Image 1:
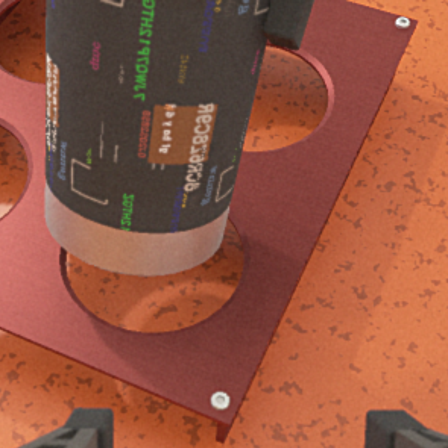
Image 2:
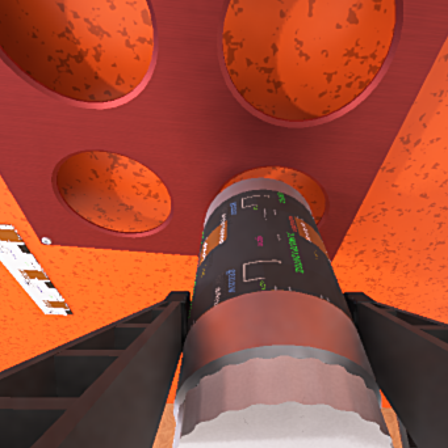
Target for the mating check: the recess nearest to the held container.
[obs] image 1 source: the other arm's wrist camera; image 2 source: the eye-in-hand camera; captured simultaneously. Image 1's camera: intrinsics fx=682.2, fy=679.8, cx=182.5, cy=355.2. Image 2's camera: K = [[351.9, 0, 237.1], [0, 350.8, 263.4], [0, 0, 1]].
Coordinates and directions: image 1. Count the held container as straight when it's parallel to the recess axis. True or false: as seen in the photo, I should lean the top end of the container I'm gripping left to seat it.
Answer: True

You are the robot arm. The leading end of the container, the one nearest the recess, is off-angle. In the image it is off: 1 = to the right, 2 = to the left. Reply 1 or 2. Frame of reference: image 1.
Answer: 2

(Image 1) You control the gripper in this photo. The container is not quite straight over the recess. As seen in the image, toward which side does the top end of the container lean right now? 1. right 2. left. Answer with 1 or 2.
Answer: 1

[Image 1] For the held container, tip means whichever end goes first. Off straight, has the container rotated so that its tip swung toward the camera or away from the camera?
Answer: Toward the camera

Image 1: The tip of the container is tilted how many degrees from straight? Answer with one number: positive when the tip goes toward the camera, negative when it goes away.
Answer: +17°

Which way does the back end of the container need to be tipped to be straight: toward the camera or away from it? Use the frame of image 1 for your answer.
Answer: The back end needs to be tipped toward the camera.

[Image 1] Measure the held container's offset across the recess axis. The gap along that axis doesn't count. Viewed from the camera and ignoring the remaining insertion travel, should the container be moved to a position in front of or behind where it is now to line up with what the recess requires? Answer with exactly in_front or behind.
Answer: in_front

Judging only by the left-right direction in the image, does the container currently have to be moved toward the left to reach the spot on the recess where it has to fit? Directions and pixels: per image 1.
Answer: No

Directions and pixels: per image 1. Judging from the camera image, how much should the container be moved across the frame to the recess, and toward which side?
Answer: 6 mm toward the right

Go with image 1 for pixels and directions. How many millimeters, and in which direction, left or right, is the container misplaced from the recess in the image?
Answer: 6 mm, left
